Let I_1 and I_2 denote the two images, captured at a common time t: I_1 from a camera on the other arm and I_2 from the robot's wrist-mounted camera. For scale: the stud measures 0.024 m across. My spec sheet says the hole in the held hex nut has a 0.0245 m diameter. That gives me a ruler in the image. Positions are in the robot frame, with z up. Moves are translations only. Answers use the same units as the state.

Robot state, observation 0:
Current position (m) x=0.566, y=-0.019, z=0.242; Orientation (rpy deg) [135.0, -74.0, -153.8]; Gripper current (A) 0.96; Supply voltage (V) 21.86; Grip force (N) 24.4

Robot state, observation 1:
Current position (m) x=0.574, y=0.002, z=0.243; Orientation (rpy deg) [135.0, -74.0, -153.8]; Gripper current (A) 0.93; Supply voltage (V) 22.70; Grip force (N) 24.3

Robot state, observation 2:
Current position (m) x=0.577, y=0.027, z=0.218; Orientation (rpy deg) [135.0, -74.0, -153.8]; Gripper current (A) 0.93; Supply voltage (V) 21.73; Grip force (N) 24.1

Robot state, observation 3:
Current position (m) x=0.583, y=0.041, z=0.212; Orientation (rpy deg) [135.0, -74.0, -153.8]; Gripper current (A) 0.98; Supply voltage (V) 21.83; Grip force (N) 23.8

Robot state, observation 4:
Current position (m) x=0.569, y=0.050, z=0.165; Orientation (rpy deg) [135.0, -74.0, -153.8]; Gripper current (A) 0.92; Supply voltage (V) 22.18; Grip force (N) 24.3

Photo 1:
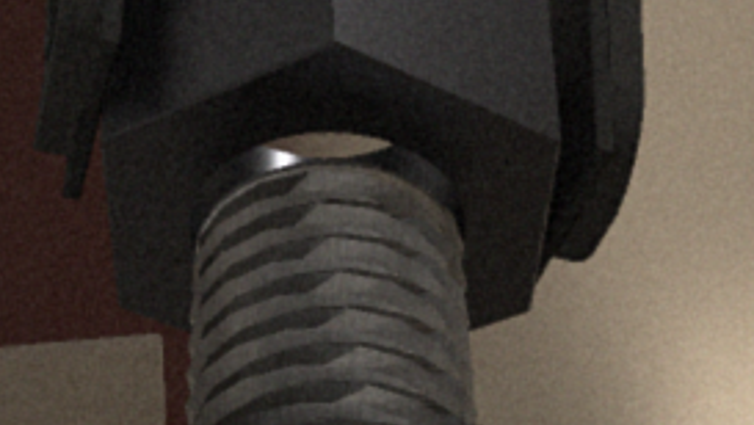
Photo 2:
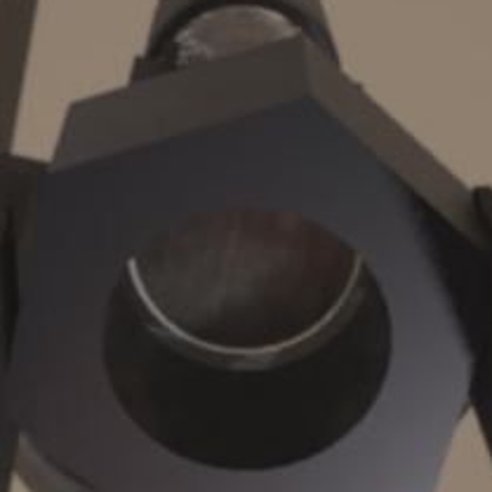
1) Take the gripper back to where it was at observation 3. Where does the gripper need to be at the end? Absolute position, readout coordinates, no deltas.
x=0.583, y=0.041, z=0.212
